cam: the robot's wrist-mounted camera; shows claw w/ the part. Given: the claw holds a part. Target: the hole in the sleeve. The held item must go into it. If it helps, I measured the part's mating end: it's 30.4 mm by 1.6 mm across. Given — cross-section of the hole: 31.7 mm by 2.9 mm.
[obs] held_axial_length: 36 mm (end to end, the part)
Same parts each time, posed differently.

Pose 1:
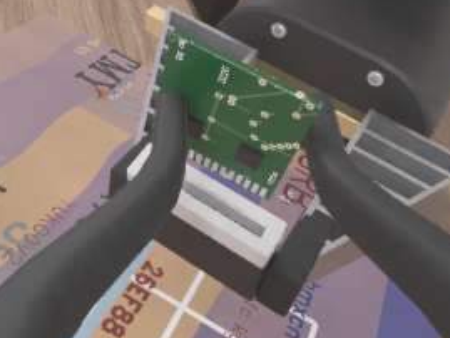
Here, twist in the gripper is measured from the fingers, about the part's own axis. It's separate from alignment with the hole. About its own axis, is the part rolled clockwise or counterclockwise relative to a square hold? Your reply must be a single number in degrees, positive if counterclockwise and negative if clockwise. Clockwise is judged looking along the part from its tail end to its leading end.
-26
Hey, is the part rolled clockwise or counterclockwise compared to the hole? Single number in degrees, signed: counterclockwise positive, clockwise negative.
6
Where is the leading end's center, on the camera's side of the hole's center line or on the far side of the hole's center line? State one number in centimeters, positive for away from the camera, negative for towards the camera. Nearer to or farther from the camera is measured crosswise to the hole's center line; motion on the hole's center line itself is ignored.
0.33
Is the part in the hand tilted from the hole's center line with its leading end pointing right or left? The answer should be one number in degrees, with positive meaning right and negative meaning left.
-7
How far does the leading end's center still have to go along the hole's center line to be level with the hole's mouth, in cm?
0.80 cm

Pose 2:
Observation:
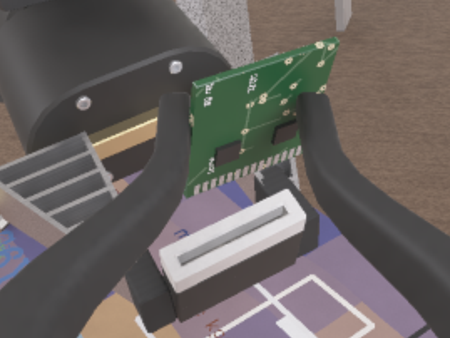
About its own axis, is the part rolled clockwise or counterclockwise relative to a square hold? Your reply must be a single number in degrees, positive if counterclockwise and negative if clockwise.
27
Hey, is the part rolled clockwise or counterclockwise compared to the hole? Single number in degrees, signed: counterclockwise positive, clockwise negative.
-1
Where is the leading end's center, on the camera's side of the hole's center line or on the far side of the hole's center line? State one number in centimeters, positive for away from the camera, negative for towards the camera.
0.11
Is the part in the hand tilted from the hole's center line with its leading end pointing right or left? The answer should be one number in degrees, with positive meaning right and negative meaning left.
-5
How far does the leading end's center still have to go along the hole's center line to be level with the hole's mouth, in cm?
2.83 cm

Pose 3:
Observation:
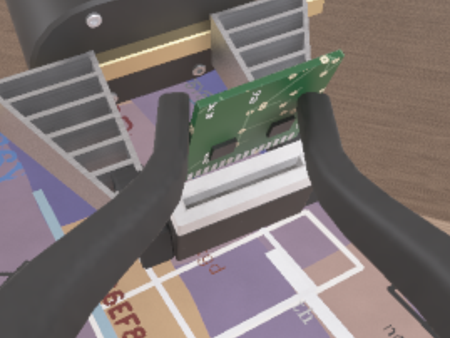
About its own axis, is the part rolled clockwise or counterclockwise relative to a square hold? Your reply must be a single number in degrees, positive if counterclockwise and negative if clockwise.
26
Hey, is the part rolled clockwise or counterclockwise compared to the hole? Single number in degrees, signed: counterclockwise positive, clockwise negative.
3
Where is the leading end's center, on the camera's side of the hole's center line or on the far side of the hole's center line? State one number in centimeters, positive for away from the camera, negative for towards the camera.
0.02
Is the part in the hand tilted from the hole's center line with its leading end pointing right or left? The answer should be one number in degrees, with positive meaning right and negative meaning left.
-5
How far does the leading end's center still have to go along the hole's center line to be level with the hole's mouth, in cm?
1.16 cm

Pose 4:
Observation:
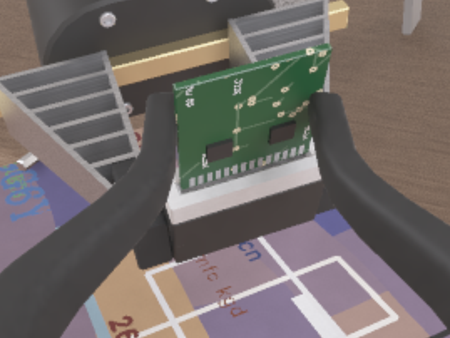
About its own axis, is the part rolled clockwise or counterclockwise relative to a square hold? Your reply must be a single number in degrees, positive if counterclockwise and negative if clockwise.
19
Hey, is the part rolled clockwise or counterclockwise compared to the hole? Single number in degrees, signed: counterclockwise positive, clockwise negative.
0
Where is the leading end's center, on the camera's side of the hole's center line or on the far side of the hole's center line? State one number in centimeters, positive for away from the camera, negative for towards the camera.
-0.03
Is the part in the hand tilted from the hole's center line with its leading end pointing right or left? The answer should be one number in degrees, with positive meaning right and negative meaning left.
0
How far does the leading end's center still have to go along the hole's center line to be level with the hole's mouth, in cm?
0.02 cm
